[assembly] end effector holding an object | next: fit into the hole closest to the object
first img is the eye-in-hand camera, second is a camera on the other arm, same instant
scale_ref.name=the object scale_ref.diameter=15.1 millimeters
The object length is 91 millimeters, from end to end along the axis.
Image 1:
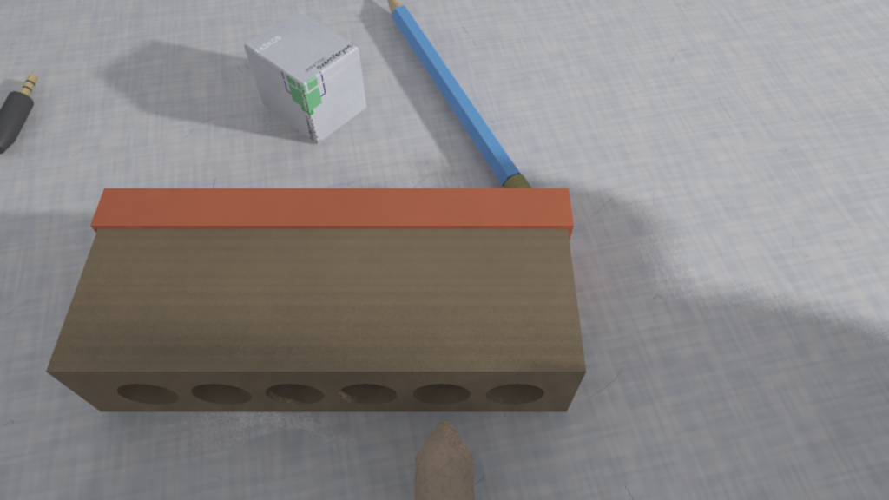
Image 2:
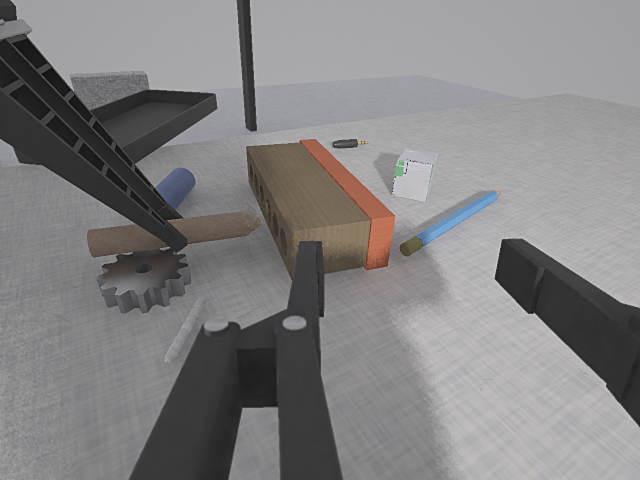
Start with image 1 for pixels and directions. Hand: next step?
Shift the object 1 mm left and 4 mm farther from the camera. Then guide it straight in.
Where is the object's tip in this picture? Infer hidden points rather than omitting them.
(444, 423)
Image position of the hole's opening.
(441, 394)
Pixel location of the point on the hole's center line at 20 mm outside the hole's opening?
(441, 466)
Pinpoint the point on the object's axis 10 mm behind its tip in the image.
(444, 461)
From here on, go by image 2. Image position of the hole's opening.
(275, 224)
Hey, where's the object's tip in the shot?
(259, 221)
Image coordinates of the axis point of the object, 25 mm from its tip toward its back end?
(217, 227)
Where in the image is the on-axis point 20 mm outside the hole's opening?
(243, 229)
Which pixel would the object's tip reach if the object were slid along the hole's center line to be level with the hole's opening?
(275, 219)
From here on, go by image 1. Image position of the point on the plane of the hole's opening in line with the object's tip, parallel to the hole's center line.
(444, 389)
